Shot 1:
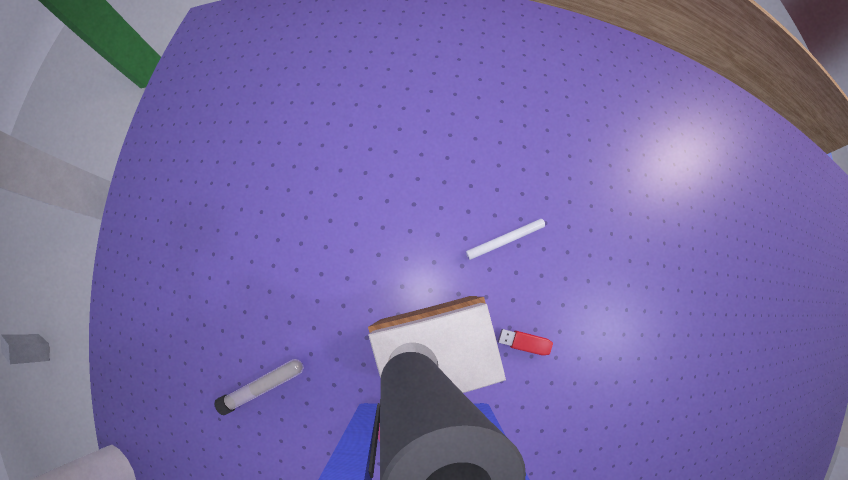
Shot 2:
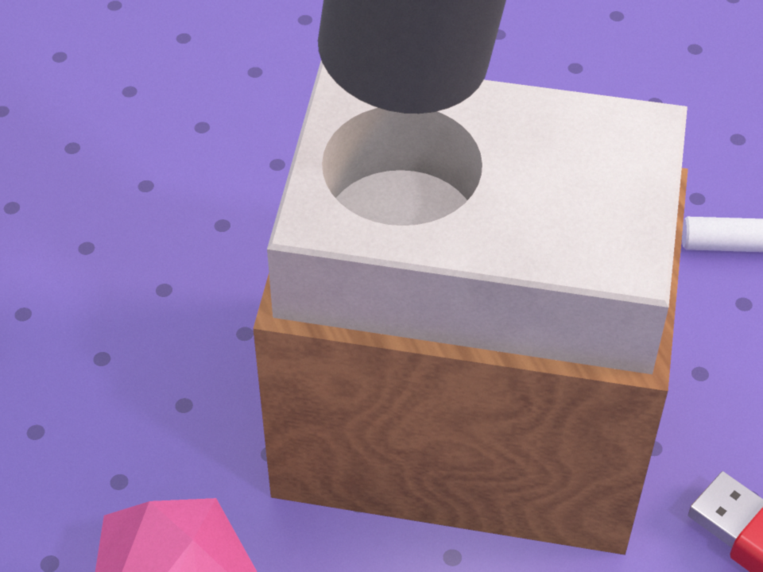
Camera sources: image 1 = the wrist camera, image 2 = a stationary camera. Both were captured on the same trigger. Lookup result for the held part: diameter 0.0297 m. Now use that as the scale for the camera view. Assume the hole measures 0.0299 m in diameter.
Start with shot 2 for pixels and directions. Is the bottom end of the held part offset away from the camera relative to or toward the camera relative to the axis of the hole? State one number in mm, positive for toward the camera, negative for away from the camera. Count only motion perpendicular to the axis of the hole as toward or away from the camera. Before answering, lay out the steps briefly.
Shot 2: tip at (403, 49), hole at (402, 163)
Shot 1: tip at (410, 380), hole at (412, 367)
Let g be the gap along the axis, d the offset away from shot 2's camera, and s the offset to the right in shot 2
s ≈ -0.1 mm
In shot 2 it looks 19.6 mm out along the axis: 0.66 g + 0.75 d = 19.6
In shot 1 it looks 6.9 mm out along the axis: 0.23 g - 0.83 d - 0.52 s = 6.9
Solving: g = 29.7 mm, d = 0.0 mm
Final answer: 0.0

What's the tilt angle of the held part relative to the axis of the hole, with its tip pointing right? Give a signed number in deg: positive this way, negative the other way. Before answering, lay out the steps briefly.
Tip at (403, 49)
10 mm back along its center line: (412, 6)
If it were straight, that would be at (404, 5)
The difference has a component of 7.9 px right
At about 6.01 px/mm, that's 7.9 / 6.01 = 1.3 mm
Its tail end leans asin(1.3 / 10) = 7° that way, so its tip points left
Final answer: -7
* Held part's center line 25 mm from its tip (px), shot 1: (415, 393)
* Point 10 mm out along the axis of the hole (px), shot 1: (412, 371)
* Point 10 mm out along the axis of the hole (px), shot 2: (402, 126)
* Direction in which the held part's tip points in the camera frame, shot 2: [-0.13, 0.59, 0.80]
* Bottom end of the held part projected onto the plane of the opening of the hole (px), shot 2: (401, 163)
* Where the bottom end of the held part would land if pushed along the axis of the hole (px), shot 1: (412, 367)

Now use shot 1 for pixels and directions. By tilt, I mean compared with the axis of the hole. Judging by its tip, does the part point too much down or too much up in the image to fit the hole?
down
